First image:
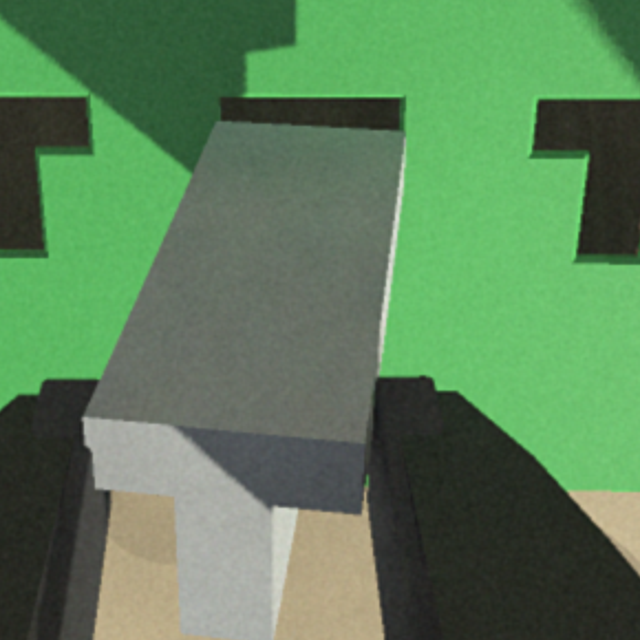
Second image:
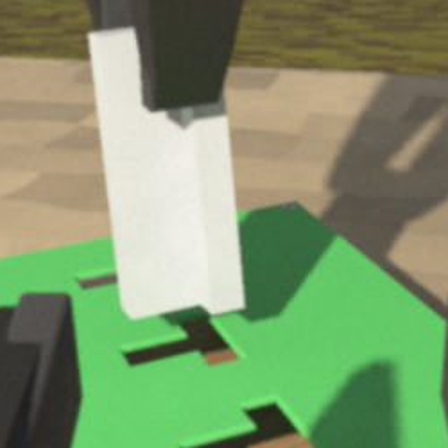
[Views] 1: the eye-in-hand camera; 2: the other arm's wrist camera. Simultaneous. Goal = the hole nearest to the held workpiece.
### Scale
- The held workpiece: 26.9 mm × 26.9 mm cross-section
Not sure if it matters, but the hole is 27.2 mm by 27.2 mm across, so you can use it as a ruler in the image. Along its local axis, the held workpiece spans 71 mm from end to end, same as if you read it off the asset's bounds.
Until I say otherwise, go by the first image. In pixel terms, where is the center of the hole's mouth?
[308, 180]

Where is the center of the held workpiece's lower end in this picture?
[309, 210]

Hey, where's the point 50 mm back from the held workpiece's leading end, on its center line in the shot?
[256, 413]

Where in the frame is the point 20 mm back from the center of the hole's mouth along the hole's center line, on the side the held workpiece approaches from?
[309, 242]

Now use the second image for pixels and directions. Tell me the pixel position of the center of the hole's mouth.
[175, 344]

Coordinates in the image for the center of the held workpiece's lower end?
[176, 302]

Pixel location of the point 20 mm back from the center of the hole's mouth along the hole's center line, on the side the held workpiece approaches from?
[171, 275]

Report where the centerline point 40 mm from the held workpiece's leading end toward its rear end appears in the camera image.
[160, 152]

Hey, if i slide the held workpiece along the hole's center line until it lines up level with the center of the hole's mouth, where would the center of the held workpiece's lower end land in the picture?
[179, 343]

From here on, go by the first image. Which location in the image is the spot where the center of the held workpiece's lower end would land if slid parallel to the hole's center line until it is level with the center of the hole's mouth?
[308, 174]

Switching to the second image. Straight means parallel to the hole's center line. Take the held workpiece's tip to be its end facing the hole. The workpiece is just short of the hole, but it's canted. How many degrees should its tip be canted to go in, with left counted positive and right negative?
+2°

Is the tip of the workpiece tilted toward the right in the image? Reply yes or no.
yes

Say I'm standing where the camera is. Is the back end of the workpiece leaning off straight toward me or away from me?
Away

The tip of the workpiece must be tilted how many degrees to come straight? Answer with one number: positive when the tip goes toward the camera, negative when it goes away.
-7°

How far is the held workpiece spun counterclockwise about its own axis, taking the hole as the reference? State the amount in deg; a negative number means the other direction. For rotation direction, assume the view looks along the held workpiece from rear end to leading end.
0

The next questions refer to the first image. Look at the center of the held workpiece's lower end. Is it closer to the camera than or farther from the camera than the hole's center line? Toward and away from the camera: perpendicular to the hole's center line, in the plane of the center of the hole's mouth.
closer

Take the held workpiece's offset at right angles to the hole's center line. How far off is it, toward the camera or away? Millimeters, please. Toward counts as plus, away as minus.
+1.0 mm
